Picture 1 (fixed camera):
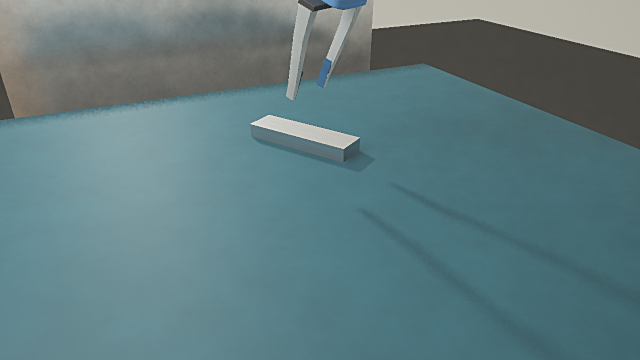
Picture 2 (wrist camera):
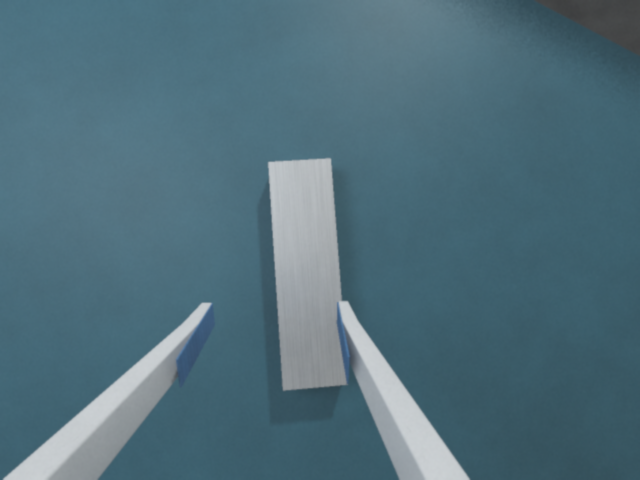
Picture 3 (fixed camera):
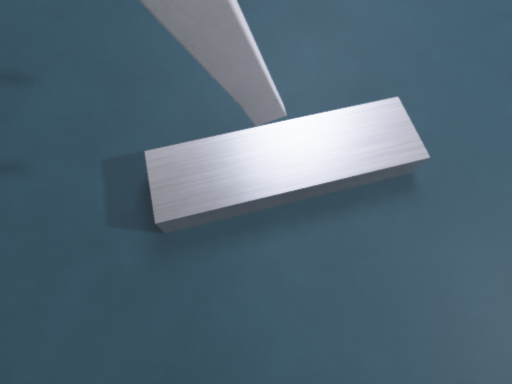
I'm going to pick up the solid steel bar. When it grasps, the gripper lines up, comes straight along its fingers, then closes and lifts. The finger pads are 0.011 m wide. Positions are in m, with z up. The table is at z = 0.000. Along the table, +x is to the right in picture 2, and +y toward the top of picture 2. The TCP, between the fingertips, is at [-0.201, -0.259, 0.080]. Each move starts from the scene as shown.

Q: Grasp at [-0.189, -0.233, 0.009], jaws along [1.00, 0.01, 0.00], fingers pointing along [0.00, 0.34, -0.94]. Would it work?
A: Yes

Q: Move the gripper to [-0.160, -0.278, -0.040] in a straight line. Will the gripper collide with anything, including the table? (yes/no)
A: yes

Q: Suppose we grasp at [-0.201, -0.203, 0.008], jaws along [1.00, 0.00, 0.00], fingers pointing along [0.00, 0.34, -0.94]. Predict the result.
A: A finger hits the solid steel bar on the way in.

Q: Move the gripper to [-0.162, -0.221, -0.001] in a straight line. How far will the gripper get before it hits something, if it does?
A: About 0.073 m

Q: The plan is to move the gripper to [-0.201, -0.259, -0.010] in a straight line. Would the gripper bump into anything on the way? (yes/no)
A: yes

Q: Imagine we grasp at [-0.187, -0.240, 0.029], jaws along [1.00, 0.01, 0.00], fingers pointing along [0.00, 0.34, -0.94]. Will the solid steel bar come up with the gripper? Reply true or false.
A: false

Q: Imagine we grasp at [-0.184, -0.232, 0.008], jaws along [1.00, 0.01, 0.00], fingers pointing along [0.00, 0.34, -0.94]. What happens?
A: It's held firmly, and lifts cleanly.

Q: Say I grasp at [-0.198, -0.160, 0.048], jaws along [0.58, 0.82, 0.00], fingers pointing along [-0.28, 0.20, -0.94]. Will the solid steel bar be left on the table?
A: Yes.
